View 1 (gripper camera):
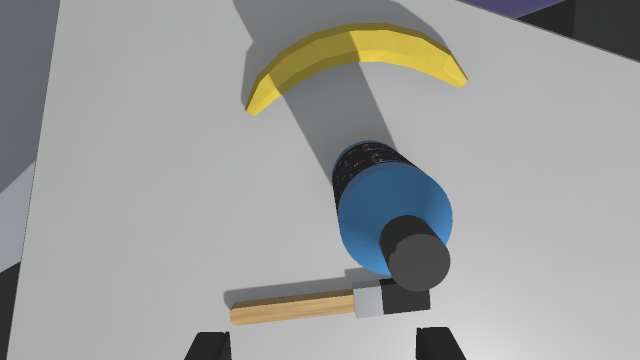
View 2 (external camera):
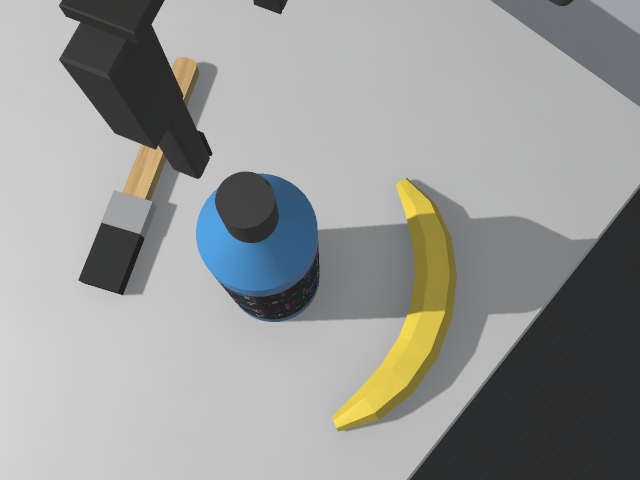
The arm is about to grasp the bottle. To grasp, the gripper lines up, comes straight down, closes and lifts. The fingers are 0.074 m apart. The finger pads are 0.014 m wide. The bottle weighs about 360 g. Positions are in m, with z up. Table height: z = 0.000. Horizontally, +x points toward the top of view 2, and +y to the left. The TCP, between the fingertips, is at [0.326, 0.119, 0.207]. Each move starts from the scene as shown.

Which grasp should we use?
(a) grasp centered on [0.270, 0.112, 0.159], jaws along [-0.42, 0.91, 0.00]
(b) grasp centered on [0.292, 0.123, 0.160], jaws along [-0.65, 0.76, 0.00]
(a)
